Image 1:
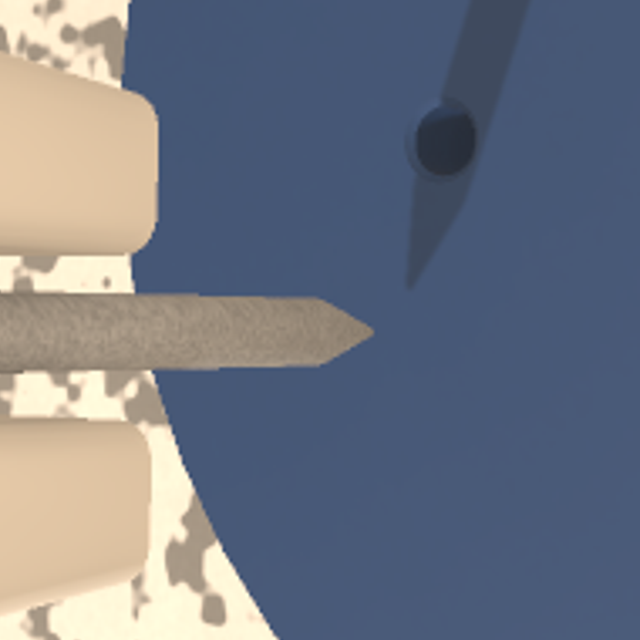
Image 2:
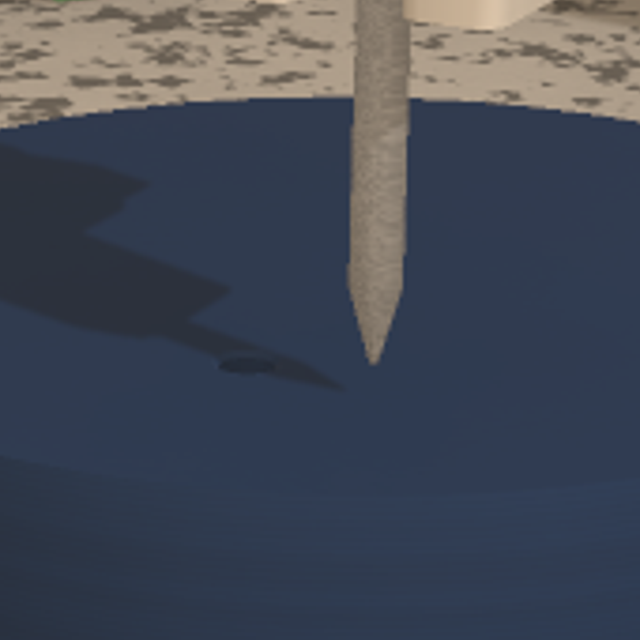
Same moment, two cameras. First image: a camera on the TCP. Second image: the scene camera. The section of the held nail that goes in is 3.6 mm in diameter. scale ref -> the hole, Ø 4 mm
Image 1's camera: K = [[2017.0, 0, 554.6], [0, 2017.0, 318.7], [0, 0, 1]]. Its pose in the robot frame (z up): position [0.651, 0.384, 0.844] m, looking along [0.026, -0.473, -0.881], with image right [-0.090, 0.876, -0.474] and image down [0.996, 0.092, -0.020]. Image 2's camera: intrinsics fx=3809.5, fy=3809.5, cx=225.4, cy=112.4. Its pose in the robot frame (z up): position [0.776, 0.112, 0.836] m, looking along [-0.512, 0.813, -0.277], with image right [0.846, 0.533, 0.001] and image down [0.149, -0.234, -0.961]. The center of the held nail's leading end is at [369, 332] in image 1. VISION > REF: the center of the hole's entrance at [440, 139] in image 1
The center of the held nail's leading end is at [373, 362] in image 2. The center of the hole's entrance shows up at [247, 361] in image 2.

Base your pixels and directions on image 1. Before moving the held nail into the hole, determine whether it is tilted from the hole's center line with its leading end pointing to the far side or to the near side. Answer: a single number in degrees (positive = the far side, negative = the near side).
+0.5
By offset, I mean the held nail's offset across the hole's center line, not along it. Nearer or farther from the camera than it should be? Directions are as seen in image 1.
farther
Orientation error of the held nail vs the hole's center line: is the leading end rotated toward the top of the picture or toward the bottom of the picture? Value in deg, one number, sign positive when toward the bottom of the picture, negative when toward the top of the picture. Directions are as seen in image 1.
-0.8
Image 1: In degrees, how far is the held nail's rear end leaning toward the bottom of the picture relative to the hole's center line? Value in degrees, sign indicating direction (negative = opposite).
+0.8
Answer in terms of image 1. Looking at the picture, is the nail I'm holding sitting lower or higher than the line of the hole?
lower
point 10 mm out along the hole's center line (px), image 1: [341, 121]
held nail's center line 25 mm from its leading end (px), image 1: [65, 332]
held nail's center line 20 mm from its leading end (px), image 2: [381, 75]
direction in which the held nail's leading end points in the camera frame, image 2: [-0.02, 0.96, 0.28]
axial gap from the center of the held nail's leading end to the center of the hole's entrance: 3 mm
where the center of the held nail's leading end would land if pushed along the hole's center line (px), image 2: [372, 400]
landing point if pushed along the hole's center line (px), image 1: [395, 332]
